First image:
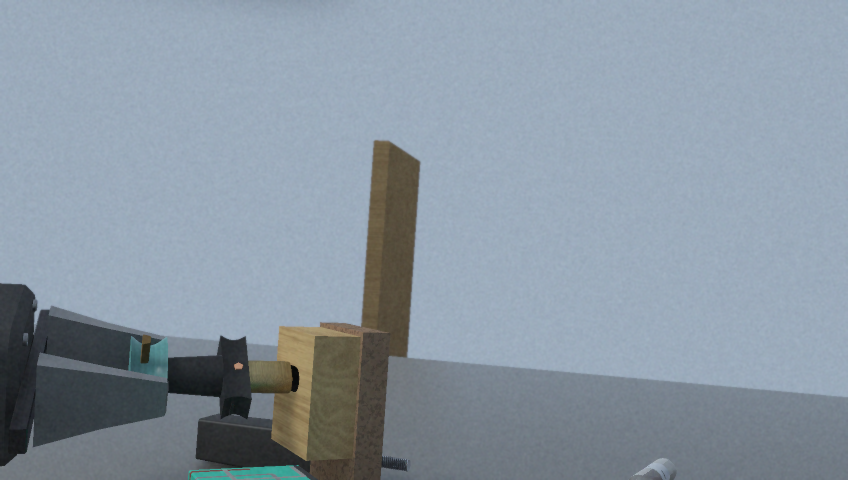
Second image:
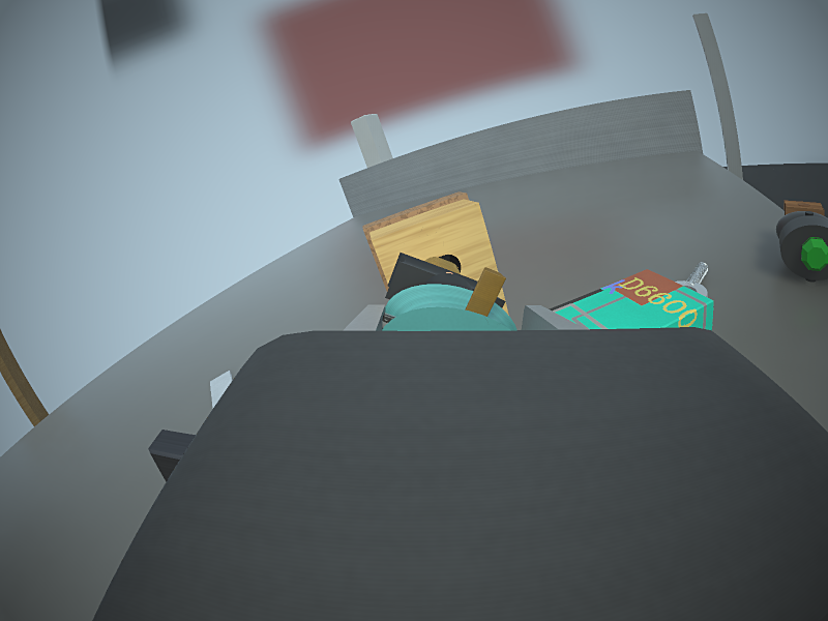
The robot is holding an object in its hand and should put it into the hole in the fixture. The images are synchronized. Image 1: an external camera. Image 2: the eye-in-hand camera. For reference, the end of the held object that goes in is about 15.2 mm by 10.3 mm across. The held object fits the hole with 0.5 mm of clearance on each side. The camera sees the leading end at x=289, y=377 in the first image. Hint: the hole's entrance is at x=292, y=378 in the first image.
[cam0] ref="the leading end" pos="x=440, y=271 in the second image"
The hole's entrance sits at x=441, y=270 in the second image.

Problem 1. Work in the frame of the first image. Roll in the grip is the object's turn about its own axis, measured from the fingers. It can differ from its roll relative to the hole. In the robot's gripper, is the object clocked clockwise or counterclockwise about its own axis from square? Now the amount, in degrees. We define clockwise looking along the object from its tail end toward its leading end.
21 deg clockwise
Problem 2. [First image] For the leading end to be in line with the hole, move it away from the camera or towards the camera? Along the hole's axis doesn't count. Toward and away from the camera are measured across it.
towards
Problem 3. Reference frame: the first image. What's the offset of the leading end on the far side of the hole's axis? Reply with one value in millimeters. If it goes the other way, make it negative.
1
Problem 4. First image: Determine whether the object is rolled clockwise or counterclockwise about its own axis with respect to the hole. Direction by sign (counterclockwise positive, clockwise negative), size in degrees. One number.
-39
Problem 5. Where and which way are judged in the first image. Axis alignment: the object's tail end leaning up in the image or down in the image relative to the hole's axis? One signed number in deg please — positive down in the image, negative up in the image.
-1
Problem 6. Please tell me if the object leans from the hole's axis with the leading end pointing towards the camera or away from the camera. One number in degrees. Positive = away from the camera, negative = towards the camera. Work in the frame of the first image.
-9
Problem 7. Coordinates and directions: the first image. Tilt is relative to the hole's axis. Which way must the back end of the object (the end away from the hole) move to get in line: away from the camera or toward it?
Toward it
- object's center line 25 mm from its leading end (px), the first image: x=232, y=376
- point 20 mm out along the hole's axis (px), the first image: x=248, y=378
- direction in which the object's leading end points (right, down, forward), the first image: [0.94, 0.07, 0.33]
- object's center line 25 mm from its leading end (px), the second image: x=445, y=293
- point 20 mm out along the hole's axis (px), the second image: x=454, y=284
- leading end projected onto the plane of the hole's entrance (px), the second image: x=439, y=270
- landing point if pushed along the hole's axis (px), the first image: x=292, y=377
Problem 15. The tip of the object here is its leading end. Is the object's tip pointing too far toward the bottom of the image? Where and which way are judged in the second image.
No
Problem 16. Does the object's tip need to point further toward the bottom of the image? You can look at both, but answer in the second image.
Yes
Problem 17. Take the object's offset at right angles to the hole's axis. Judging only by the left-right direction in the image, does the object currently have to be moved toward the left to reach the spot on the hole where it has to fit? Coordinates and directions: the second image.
No
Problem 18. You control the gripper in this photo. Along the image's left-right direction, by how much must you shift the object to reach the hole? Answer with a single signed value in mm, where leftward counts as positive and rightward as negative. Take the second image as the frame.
-1 mm
